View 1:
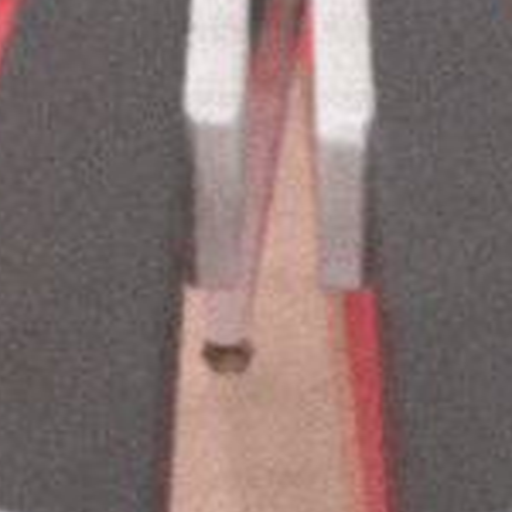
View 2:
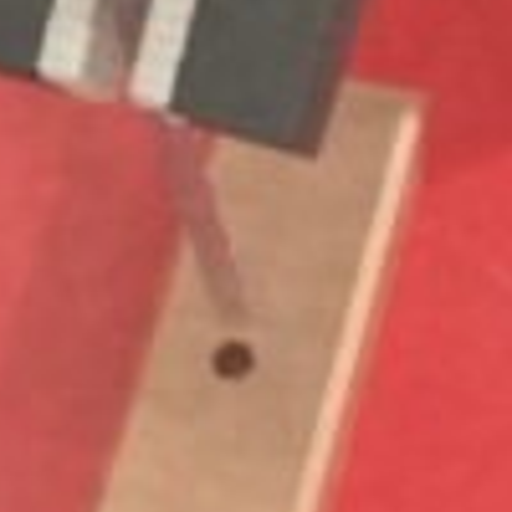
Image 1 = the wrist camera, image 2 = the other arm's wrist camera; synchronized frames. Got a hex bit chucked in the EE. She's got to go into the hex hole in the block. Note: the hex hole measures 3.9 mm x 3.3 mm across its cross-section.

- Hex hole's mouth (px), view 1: [228, 351]
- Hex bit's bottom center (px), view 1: [224, 327]
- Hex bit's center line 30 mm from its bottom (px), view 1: [270, 47]
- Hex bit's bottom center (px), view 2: [235, 315]
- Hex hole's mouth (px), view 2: [233, 360]
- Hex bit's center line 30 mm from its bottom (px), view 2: [156, 75]
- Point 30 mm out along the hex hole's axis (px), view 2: [204, 135]
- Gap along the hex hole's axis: 5.4 mm
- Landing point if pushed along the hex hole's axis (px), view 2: [239, 350]
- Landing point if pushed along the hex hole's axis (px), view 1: [226, 365]
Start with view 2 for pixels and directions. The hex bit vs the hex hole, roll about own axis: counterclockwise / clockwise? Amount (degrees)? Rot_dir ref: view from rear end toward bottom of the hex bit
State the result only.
Clockwise, 5.1 deg
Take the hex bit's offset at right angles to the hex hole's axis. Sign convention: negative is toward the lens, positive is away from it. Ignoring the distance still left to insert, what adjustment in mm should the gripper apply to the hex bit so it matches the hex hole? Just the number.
-0.9
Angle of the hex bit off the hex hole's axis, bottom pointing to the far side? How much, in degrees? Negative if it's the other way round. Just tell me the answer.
-0.9
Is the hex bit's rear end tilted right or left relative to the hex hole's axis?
Left
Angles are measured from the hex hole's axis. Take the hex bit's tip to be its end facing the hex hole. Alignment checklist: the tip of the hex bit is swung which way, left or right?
right
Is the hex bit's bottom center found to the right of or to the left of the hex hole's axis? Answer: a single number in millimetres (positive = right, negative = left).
0.6
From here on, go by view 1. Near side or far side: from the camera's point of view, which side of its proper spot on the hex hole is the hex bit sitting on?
Near side
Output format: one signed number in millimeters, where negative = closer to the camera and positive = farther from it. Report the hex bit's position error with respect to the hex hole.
-1.0
